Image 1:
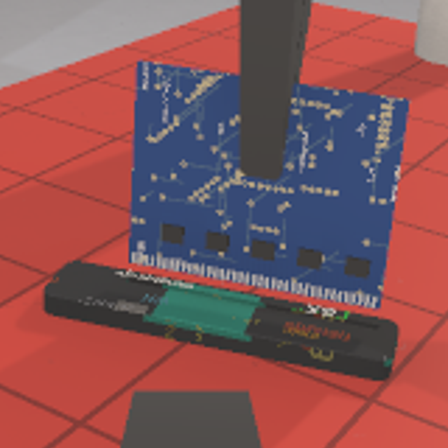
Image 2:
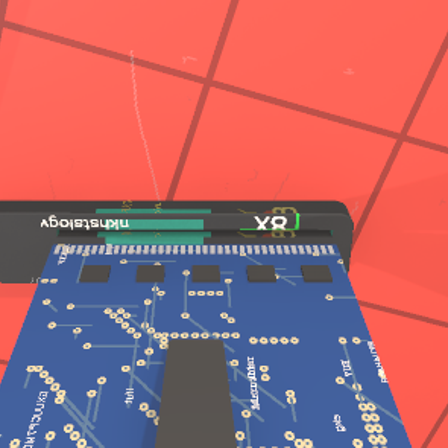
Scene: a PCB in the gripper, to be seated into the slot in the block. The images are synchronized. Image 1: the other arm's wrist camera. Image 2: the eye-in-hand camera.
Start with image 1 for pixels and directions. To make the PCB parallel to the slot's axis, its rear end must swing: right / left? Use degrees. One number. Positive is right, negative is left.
0
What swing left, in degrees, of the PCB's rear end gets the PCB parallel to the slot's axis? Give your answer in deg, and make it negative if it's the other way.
0
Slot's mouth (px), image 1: (249, 302)
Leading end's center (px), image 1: (251, 284)
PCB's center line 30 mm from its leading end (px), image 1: (259, 193)
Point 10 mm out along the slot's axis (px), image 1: (252, 273)
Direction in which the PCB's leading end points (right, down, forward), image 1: [-0.06, 0.92, 0.38]
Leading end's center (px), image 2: (194, 246)
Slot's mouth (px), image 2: (194, 233)
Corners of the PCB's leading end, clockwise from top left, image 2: (59, 244), (330, 244), (329, 249), (59, 249)
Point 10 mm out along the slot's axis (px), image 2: (194, 255)
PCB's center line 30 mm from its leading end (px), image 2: (194, 328)
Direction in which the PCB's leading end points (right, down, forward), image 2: [0.00, -0.35, 0.94]
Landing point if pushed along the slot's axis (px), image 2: (194, 233)
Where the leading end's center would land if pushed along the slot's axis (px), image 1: (249, 302)
